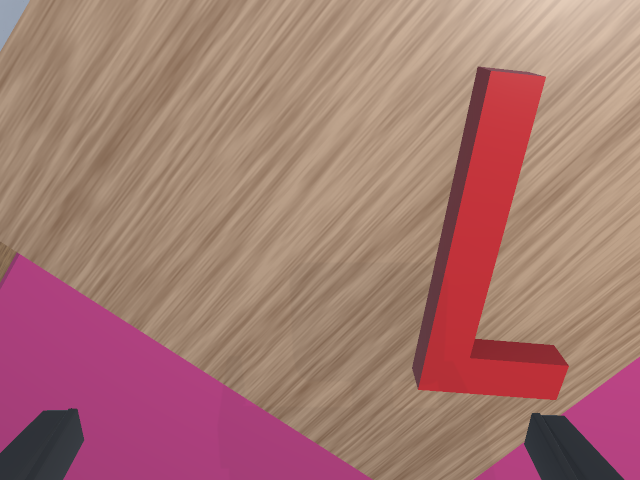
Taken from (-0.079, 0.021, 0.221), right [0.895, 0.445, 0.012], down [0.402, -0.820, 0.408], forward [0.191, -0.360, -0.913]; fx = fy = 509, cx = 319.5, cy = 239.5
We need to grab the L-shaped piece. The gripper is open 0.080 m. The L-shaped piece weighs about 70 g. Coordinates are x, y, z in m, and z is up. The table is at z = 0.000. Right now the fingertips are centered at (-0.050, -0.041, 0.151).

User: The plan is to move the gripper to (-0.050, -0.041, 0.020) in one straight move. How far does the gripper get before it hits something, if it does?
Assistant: All the way

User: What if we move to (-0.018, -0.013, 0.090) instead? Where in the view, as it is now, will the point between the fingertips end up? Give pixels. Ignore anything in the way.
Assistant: (453, 234)

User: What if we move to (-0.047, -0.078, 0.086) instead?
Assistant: (266, 358)
